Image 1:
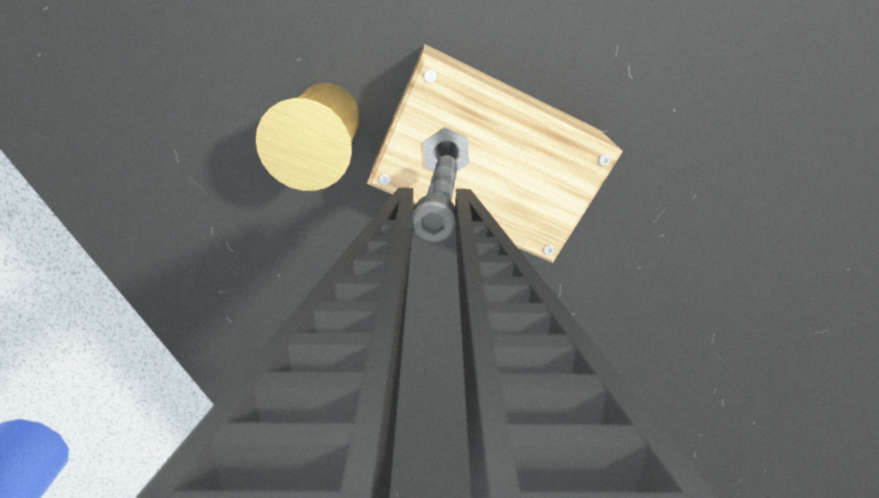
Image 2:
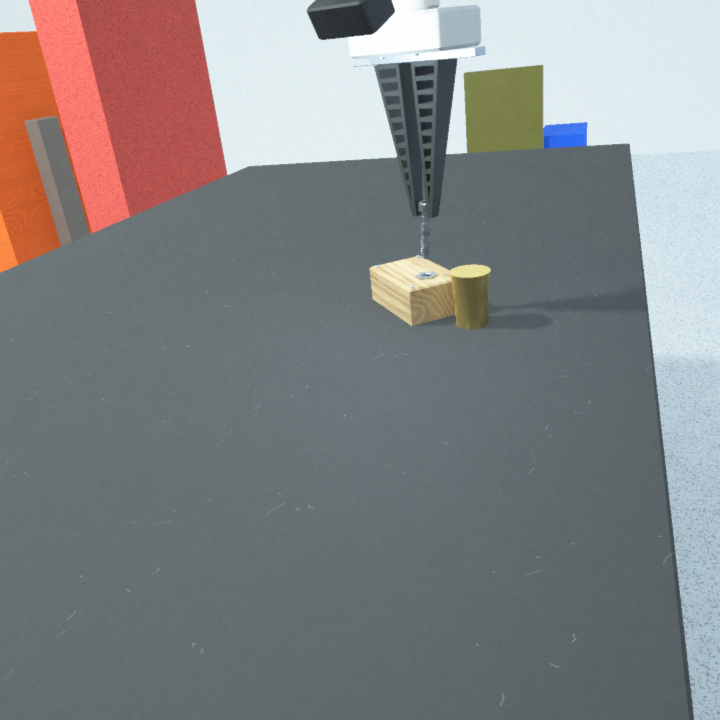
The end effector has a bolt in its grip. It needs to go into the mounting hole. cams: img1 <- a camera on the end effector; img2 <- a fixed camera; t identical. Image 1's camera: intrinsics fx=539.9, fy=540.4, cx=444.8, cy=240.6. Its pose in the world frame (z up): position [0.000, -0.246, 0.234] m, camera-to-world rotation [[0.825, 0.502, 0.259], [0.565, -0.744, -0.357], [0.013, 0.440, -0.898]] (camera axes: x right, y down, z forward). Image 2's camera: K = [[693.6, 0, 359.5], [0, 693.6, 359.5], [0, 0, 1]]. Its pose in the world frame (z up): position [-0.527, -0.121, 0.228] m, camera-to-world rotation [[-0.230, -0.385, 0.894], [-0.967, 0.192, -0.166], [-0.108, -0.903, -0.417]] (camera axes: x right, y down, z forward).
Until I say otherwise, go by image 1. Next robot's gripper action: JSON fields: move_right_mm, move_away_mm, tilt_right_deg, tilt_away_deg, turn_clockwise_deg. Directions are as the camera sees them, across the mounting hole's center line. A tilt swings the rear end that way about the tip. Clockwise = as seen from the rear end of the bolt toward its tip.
{"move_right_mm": 0.1, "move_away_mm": -0.1, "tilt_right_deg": 5, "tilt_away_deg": 0, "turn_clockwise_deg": 0}

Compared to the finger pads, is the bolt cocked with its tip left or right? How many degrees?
Right, 5°
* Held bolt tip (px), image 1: [447, 165]
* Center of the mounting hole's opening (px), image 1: [446, 153]
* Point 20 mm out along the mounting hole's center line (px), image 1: [447, 169]
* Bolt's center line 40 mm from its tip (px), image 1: [436, 209]
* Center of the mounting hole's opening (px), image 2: [426, 274]
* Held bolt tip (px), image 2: [425, 258]
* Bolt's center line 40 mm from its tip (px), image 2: [425, 213]
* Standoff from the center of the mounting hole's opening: 15.1 mm
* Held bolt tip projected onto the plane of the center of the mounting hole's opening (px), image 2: [426, 274]
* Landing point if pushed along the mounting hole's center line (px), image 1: [446, 153]

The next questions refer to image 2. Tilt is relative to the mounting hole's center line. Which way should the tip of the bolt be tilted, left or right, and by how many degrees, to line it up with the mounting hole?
Right, 4 degrees

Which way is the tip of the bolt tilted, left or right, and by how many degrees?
Left, 4 degrees
